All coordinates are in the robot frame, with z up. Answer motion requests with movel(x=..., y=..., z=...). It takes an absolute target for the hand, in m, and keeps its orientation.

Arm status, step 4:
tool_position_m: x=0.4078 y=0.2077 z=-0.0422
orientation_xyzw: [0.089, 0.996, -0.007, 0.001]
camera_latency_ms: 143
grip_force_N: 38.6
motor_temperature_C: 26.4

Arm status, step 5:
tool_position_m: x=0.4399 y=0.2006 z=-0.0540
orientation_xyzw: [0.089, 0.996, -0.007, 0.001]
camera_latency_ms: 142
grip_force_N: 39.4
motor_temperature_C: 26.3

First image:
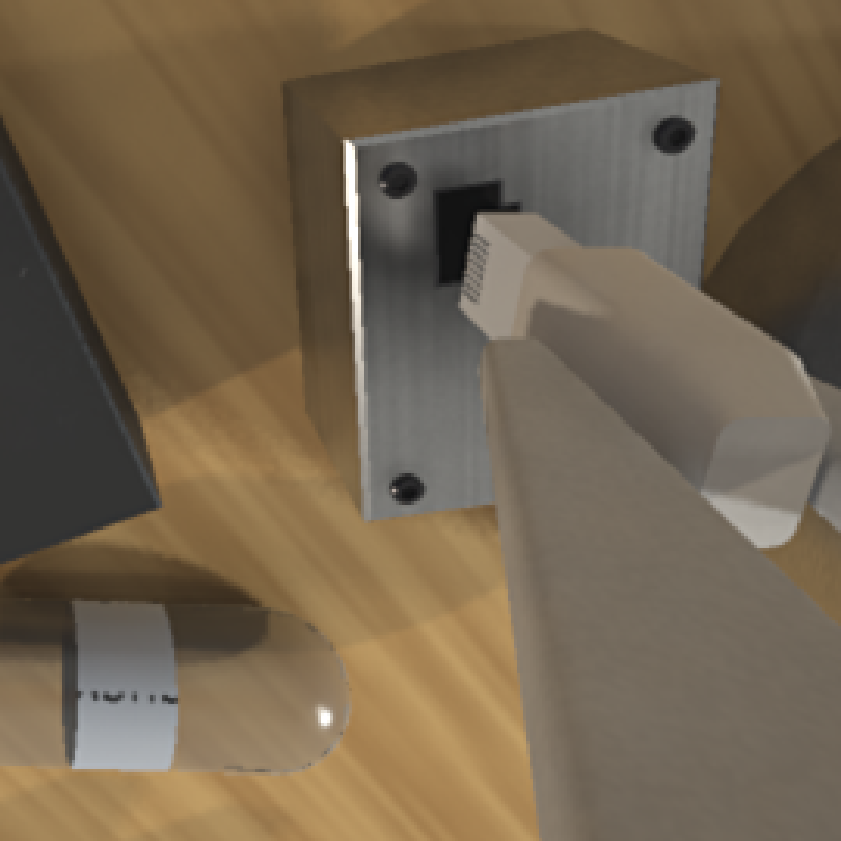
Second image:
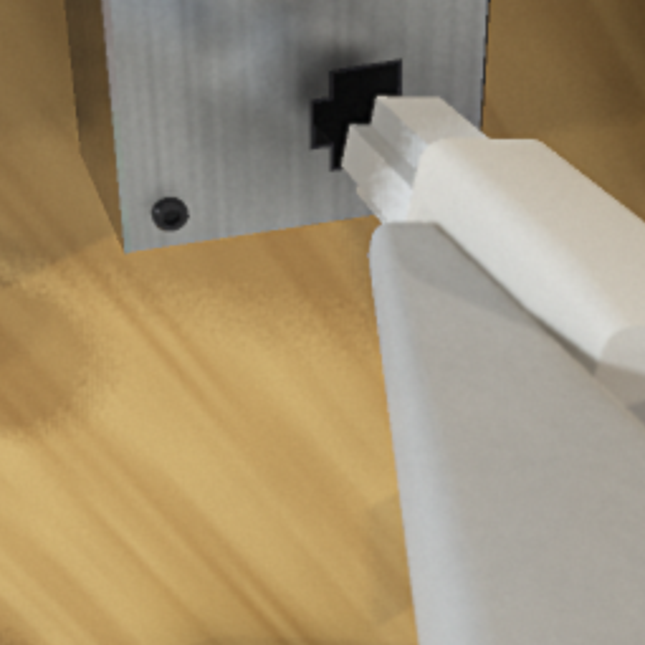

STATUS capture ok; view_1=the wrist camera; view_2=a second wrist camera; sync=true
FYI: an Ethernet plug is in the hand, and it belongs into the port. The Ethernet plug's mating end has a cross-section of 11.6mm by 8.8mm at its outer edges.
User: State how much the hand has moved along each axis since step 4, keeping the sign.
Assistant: x=0.0321 y=-0.0071 z=-0.0118
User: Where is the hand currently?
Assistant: x=0.4399 y=0.2006 z=-0.0540
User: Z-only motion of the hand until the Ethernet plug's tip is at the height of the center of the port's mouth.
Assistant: movel(x=0.4399, y=0.2006, z=-0.0614)
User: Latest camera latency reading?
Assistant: 142 ms
